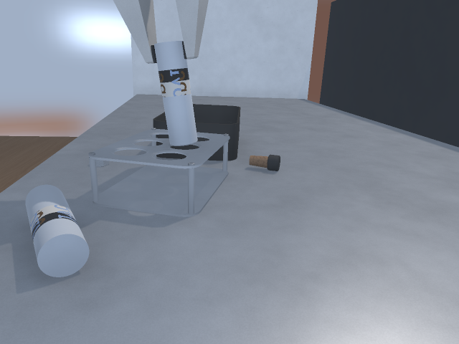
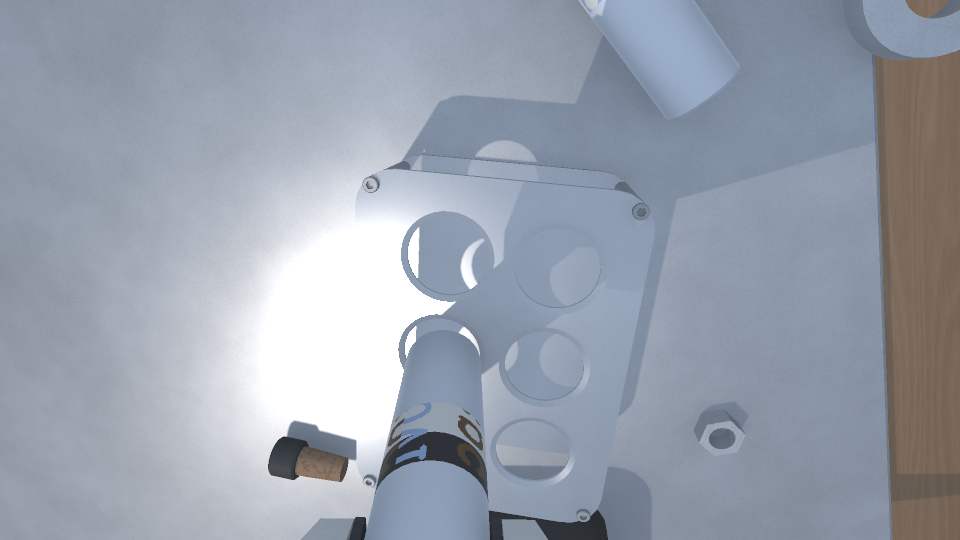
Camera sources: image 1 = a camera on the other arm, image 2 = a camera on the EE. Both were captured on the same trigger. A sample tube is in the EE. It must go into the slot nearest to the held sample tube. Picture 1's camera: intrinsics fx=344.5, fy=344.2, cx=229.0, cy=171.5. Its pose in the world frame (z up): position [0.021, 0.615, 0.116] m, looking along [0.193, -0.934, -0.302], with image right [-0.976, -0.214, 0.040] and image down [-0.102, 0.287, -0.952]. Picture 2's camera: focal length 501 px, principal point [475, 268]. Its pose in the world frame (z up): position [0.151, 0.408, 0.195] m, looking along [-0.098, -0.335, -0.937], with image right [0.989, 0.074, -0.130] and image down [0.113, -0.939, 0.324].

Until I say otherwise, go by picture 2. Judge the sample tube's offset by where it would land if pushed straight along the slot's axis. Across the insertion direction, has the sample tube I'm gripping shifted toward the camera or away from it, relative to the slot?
It has shifted away from the camera.
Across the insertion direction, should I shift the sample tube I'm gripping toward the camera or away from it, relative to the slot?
I should shift it toward the camera.
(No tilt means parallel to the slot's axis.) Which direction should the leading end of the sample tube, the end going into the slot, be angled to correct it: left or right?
right
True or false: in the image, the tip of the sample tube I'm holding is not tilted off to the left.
False
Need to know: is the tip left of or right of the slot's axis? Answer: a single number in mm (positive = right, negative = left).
2
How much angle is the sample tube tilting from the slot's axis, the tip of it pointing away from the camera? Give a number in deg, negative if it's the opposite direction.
3.4
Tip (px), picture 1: [184, 143]
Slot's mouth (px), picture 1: [184, 145]
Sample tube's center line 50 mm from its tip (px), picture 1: [175, 88]
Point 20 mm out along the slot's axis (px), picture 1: [184, 124]
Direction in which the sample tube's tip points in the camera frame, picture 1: [0.11, 0.95, 0.29]
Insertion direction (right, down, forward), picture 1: [-0.04, 0.95, 0.30]
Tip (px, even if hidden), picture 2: [443, 362]
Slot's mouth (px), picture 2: [441, 354]
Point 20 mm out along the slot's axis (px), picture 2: [429, 385]
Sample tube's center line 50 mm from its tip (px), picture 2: [435, 459]
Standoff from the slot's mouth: 2 mm
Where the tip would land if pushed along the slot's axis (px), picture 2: [444, 359]
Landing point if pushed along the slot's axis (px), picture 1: [184, 145]
